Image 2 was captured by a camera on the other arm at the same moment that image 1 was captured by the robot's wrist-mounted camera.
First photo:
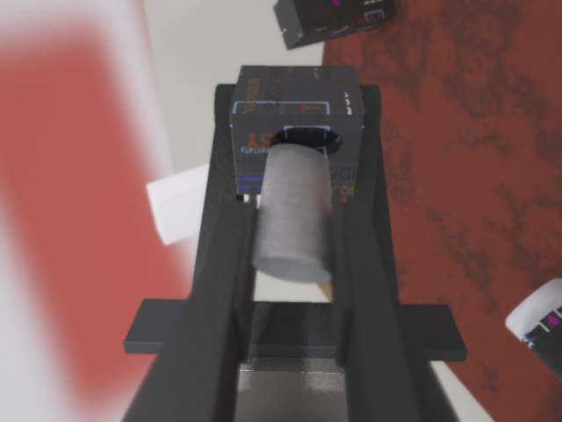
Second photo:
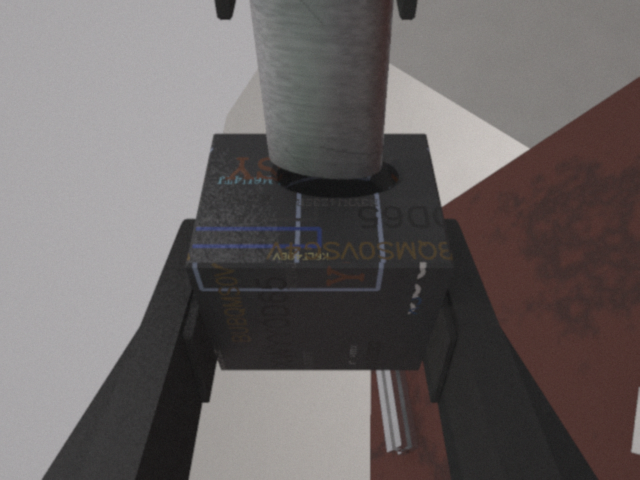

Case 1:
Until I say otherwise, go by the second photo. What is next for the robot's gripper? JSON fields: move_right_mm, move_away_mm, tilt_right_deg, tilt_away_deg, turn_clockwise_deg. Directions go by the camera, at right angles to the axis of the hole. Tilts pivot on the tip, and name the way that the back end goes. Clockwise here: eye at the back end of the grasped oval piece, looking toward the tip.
{"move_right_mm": 1.8, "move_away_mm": 1.8, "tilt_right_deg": 2, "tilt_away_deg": -4, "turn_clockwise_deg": -13}

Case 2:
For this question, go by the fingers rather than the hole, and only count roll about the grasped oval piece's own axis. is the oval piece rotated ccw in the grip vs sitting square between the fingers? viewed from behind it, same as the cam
no
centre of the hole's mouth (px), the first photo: (306, 144)
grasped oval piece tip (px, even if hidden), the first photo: (299, 156)
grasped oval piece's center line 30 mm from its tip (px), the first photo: (294, 234)
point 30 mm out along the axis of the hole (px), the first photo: (308, 226)
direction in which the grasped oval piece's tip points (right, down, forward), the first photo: [0.06, -0.58, 0.81]
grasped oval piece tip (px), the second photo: (324, 165)
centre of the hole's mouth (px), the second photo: (337, 171)
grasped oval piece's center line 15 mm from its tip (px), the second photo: (321, 55)
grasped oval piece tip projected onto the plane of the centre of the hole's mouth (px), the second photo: (324, 180)
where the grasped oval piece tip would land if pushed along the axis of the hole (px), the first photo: (299, 150)
